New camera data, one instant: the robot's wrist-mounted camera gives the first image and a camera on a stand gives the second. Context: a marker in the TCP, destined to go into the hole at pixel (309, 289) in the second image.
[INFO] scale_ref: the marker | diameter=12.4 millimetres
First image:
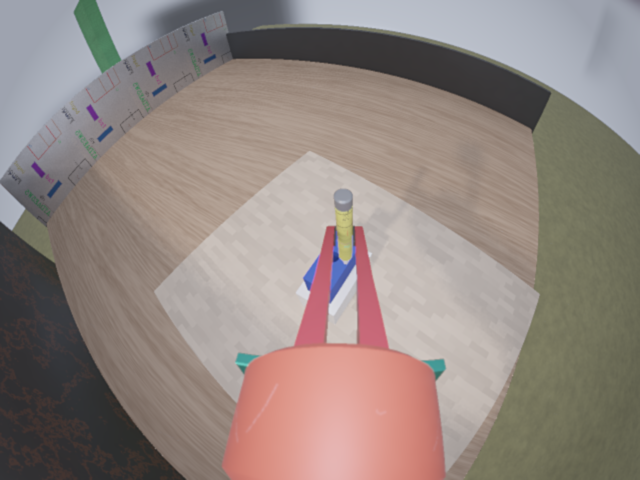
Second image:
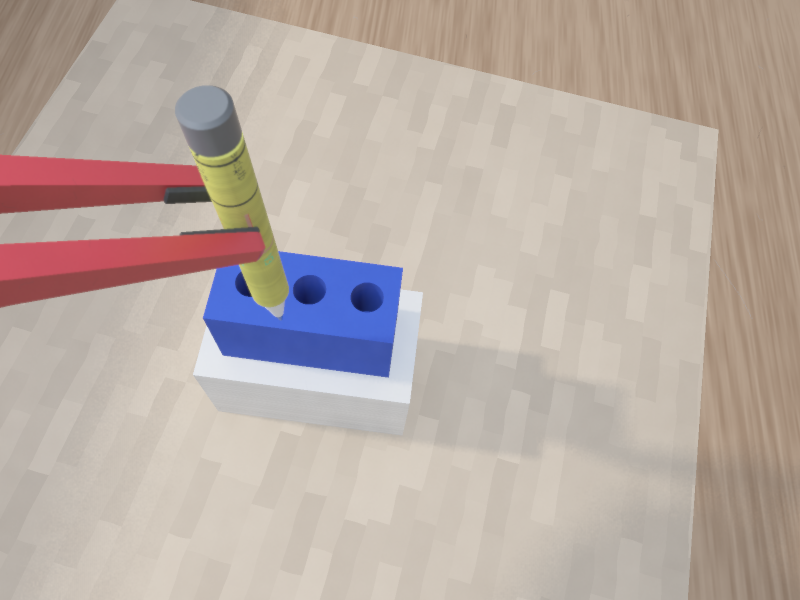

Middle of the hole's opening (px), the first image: (333, 256)
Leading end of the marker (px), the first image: (345, 264)
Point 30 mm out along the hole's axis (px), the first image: (332, 243)
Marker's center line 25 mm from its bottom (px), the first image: (345, 254)
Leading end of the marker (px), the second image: (280, 319)
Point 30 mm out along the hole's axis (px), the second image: (303, 252)
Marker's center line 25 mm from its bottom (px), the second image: (269, 288)
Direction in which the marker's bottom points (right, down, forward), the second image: [-0.02, 0.45, 0.89]
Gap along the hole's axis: 12.0 mm
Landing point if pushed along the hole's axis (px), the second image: (284, 331)
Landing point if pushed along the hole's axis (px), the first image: (345, 269)

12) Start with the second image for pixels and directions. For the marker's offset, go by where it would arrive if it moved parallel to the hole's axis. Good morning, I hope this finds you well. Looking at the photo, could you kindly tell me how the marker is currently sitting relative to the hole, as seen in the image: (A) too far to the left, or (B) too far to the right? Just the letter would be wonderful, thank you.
A

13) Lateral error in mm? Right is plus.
-12.8 mm

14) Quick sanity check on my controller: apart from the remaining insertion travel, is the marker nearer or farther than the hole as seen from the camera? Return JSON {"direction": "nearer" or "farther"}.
{"direction": "nearer"}

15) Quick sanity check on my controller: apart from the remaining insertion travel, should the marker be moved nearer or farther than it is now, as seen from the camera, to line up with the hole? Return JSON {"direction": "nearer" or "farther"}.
{"direction": "farther"}

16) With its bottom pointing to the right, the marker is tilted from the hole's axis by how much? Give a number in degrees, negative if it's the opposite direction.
+2

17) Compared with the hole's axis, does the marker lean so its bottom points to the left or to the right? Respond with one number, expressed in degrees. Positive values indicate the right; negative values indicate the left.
+2

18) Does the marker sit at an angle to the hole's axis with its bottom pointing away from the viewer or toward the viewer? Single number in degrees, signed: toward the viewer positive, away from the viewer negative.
+1

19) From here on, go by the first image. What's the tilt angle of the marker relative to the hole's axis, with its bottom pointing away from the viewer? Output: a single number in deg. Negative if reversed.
+2

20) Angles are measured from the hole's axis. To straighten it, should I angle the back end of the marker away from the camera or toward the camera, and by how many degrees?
Away from the camera, 2 degrees
